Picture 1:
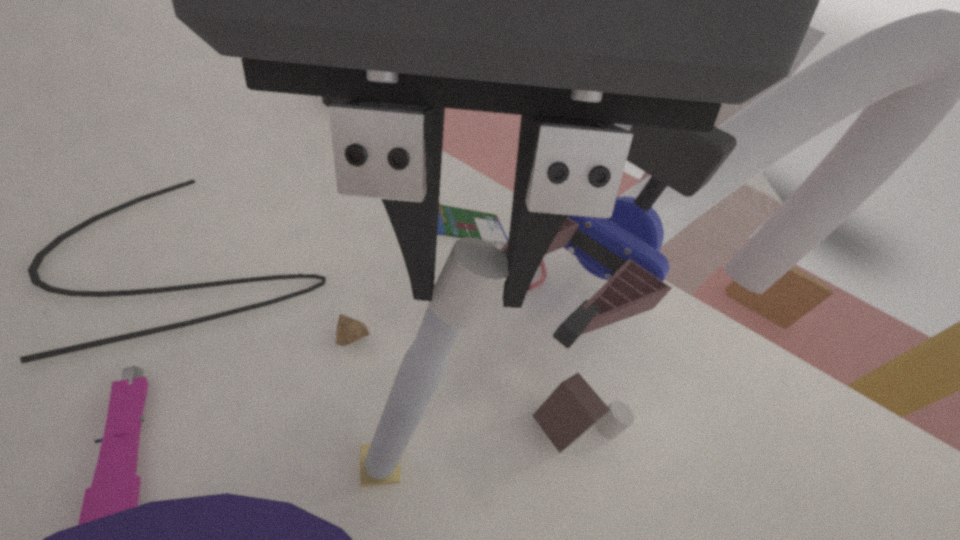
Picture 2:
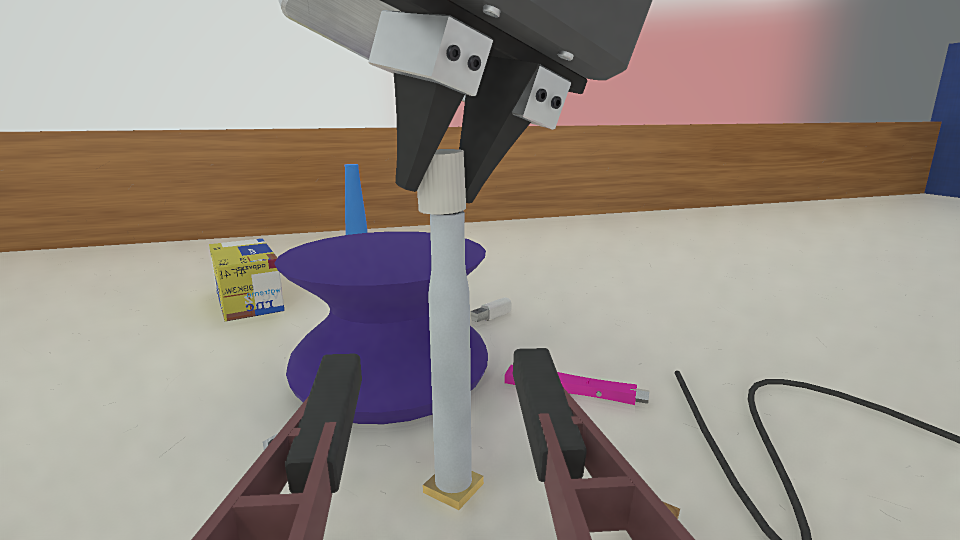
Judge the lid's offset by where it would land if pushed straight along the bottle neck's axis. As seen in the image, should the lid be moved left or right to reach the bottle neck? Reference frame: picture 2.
Right
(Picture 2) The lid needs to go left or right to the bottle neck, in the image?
Right
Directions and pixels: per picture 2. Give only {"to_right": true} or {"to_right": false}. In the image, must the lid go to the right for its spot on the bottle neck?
{"to_right": true}
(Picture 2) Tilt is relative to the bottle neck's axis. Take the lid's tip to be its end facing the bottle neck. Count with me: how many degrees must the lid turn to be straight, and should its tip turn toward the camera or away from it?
2 degrees, toward the camera.
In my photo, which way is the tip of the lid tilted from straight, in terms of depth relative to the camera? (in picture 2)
Away from the camera
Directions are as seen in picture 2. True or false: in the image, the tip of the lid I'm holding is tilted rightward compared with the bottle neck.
True
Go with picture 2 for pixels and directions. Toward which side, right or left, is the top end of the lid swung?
left
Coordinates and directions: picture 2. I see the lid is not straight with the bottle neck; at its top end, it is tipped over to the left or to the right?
It is tipped to the left.
